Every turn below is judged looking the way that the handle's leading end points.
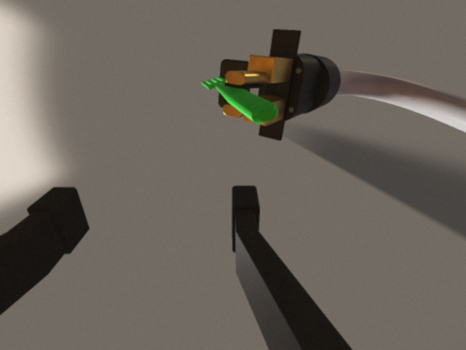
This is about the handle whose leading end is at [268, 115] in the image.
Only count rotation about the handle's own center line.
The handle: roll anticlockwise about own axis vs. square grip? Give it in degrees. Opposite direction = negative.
-20
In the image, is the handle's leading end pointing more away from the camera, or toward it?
Toward
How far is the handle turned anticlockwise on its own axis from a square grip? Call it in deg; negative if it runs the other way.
-20
